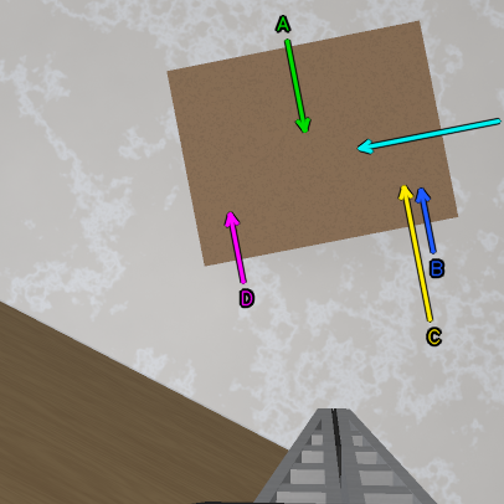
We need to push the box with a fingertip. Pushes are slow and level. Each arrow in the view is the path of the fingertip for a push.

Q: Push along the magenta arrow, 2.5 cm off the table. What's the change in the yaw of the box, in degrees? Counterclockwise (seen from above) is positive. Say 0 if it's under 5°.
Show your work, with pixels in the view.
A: The push goes from [243, 281] to [230, 214].
In the view, it goes mostly up.
The center of mass is at [311, 158]. Projected to the push's height, it's at [311, 163].
The push's line passes left of the center of mass.
Pushing up, left of the center of mass, turns it clockwise.
Answer: -19
